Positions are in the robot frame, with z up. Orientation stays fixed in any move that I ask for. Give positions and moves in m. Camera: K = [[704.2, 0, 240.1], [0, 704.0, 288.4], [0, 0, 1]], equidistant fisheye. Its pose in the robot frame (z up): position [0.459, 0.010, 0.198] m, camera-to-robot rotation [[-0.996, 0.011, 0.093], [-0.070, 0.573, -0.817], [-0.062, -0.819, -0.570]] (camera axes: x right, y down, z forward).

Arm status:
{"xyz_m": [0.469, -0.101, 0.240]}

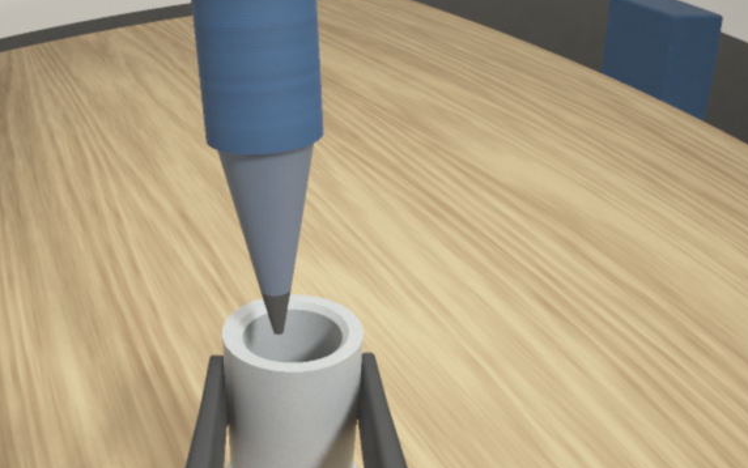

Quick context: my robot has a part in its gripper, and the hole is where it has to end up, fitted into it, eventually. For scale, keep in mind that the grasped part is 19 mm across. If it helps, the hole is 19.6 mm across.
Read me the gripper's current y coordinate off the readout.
-0.101
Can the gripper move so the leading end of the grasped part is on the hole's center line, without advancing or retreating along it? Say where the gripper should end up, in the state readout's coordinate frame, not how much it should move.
[0.466, -0.107, 0.239]
